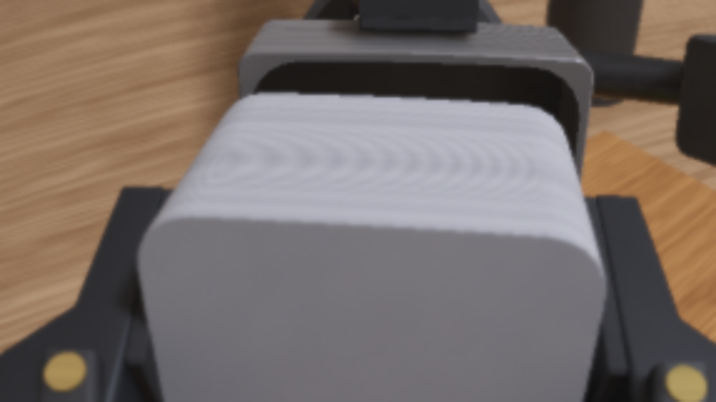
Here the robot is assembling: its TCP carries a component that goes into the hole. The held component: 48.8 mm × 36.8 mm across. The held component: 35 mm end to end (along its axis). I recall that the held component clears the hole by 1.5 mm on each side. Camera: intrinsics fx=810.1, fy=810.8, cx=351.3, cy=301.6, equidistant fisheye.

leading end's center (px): (390, 216)
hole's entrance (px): (413, 182)
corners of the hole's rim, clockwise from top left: (247, 61), (585, 70), (556, 292), (259, 285)
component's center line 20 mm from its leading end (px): (377, 293)
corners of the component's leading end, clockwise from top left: (216, 92), (572, 108), (541, 328), (236, 308)
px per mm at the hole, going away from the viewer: 5.7
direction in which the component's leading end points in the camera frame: [0.12, -0.57, 0.81]
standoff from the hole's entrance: 13.5 mm
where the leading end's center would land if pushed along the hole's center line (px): (389, 180)
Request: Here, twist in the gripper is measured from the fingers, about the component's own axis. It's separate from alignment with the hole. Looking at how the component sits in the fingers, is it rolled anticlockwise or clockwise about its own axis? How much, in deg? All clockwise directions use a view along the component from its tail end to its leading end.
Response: 0 degrees
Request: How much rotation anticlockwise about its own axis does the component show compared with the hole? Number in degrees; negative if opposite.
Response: 0
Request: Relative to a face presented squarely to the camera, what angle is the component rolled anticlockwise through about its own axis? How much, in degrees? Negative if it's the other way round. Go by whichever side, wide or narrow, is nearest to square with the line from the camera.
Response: 7
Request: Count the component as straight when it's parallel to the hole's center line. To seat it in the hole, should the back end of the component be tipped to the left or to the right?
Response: right
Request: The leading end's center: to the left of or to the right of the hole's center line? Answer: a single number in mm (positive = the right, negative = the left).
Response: -3.8
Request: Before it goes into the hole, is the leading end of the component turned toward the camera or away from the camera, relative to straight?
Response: toward
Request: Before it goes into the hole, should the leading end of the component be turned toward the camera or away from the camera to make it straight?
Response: away
